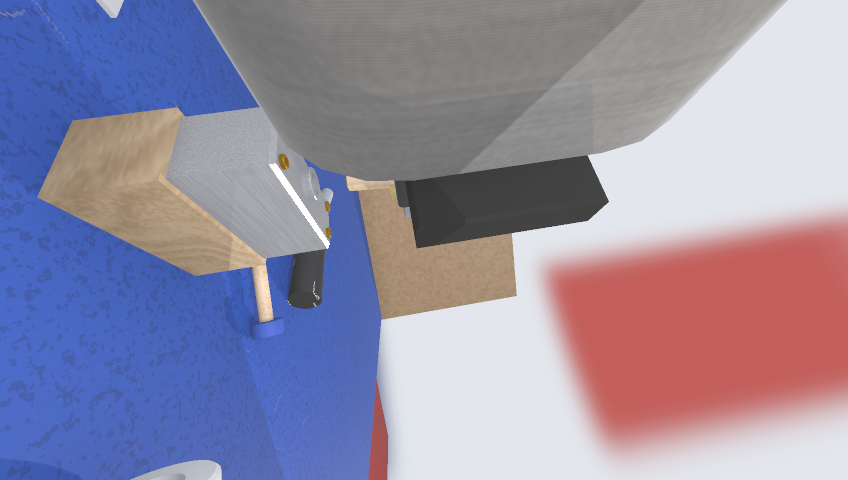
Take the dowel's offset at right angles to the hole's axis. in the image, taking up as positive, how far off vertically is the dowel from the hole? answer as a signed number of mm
-1.0 mm
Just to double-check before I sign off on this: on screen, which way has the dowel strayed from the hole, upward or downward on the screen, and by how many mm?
Downward, 1.0 mm
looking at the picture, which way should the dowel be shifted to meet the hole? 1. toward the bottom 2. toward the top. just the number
2
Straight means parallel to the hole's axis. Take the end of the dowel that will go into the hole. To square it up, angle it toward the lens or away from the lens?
Toward the lens
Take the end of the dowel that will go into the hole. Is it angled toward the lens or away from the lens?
Away from the lens
